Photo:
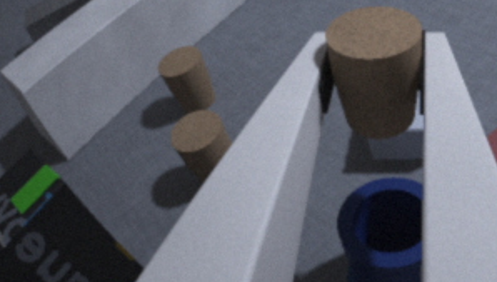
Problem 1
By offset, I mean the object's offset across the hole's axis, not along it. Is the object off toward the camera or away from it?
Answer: away
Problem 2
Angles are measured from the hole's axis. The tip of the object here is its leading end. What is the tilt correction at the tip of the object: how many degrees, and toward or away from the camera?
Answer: 3.8° away from the camera
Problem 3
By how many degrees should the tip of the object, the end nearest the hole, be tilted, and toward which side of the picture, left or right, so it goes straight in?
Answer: 2.2° to the right
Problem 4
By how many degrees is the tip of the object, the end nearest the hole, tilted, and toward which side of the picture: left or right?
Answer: 2.2° to the left
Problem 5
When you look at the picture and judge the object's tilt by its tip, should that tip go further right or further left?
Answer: The tip should go further right.
